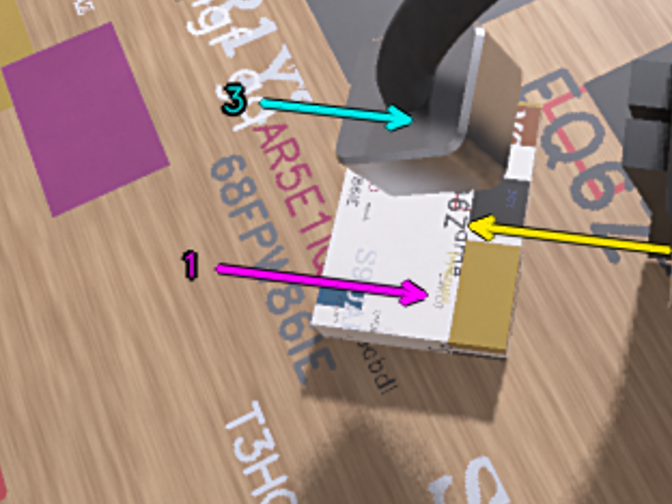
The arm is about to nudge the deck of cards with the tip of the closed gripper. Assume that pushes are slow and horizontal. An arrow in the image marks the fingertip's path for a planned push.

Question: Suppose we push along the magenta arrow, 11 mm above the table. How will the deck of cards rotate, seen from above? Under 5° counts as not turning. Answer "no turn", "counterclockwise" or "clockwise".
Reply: counterclockwise
